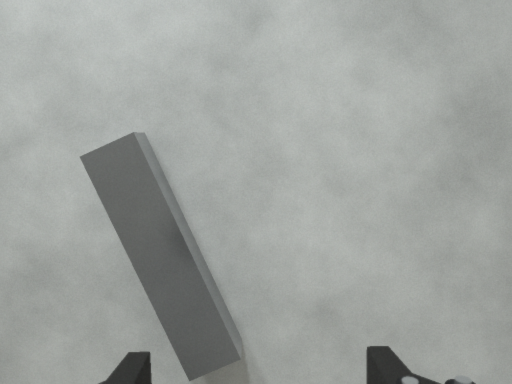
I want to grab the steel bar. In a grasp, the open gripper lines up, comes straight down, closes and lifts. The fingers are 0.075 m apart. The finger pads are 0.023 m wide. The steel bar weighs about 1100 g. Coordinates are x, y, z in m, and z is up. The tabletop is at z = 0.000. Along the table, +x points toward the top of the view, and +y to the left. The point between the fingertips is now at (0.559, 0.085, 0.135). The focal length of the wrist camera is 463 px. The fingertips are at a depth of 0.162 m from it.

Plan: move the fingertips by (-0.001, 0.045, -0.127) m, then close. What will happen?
It swings in the fingers, since they grip too far from its center of mass.

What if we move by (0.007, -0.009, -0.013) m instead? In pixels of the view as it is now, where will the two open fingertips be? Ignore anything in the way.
(183, 347) and (383, 342)

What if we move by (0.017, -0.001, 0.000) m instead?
(152, 335) and (370, 330)

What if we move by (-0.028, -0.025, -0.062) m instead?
(232, 371) and (385, 367)

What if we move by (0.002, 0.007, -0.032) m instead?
(151, 339) and (331, 335)
